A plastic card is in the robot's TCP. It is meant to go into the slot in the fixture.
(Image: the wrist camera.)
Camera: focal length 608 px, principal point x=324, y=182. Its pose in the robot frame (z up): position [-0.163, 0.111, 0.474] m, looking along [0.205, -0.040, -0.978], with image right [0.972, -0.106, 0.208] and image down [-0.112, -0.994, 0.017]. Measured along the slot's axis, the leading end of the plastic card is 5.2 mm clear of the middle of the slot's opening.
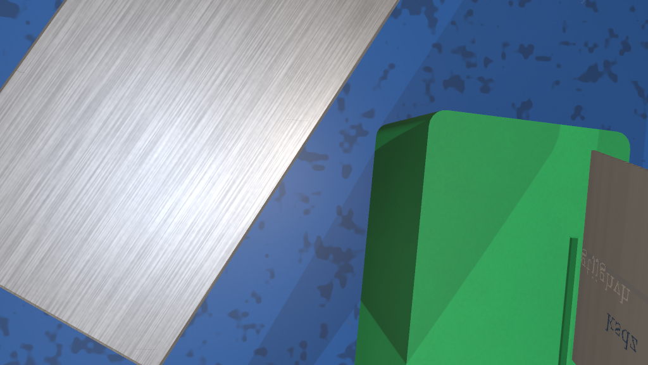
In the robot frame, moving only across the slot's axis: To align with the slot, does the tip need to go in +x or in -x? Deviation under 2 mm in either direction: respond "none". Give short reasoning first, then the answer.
Move down in the image ≈ 22.1 mm, along [-0.43, -0.90, 0.00]
Move away from the camera ≈ 6.6 mm, along [0.90, -0.43, 0.00]
x: 22.1 × -0.43 + 6.6 × 0.9 = -3.6 mm
Answer: -x

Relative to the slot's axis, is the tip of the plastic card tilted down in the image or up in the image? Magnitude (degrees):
Up, 14°

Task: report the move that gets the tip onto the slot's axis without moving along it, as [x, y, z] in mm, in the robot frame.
[-3.6, -22.8, 0.0]

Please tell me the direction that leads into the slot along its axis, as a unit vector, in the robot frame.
[0.00, 0.00, -1.00]

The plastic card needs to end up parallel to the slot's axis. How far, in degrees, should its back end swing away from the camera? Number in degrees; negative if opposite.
+8

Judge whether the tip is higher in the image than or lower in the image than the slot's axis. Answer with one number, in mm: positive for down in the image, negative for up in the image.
-22.1

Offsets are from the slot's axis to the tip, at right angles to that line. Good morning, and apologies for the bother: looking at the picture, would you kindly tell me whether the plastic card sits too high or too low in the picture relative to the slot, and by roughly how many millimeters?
Too high, by 22.1 mm

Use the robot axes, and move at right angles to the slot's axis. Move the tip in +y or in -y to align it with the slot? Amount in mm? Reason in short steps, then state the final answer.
Move down in the image ≈ 22.1 mm, along [-0.43, -0.90, 0.00]
Move away from the camera ≈ 6.6 mm, along [0.90, -0.43, 0.00]
y: 22.1 × -0.9 + 6.6 × -0.43 = -22.7 mm
Answer: -y, 22.7 mm

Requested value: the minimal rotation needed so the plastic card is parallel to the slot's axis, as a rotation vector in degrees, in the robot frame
[-10, 13, 0]

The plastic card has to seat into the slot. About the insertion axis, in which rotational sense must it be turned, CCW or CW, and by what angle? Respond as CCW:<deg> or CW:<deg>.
CW:7

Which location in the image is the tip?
x=582, y=258

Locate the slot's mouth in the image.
x=565, y=346

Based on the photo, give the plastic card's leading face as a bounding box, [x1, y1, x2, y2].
[571, 155, 594, 354]

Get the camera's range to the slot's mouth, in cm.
17.2 cm

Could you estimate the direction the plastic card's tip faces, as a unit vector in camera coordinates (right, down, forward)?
[0.00, -0.21, 0.98]

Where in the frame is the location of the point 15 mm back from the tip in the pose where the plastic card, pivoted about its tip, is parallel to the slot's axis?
x=624, y=268

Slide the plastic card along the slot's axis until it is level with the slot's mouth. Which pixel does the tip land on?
x=569, y=255
